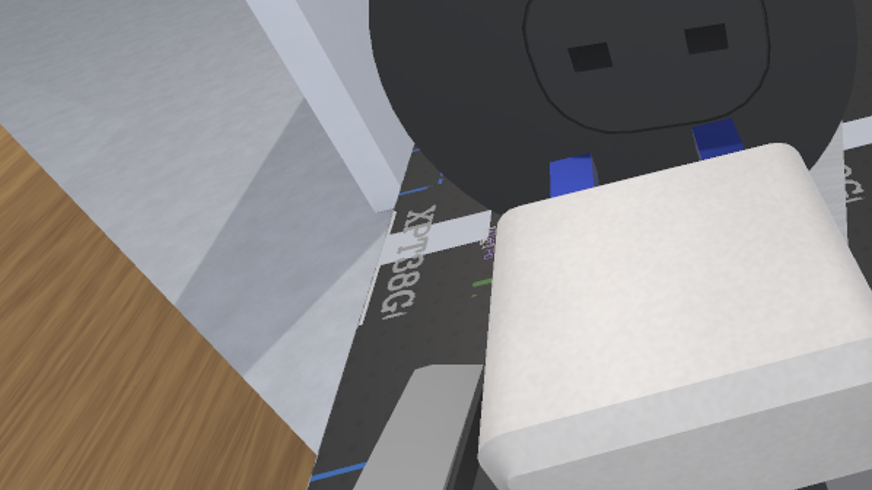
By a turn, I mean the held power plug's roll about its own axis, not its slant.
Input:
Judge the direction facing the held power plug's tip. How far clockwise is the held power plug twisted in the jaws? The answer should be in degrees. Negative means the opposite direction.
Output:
10
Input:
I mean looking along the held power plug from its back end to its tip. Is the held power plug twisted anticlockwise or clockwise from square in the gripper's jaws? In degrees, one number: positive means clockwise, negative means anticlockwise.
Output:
-10
